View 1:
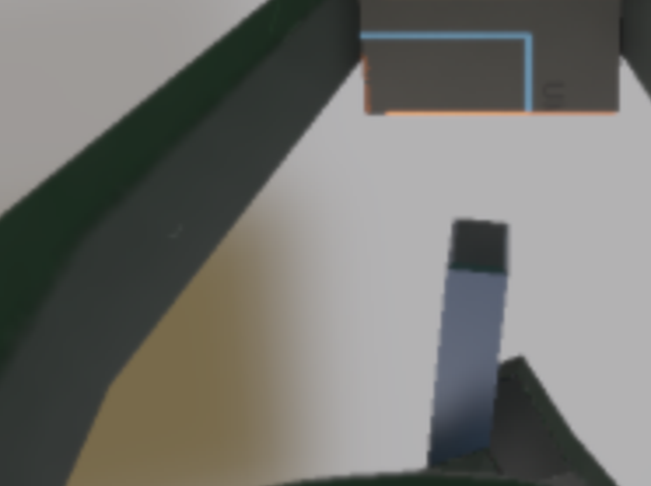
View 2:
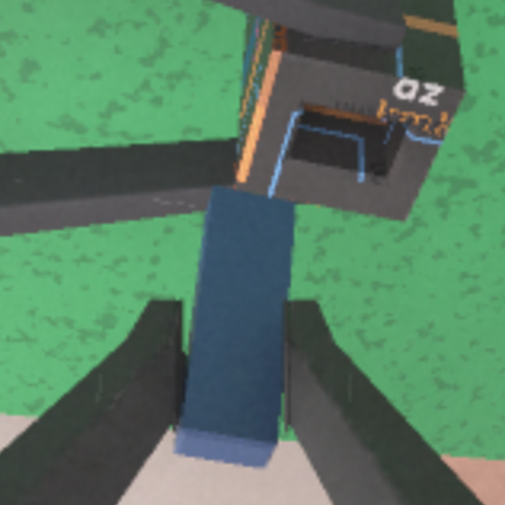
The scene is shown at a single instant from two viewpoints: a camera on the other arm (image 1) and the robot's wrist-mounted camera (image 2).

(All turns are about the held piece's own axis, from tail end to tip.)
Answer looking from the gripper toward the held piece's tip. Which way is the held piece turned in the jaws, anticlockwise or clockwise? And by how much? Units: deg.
clockwise, 12.6°
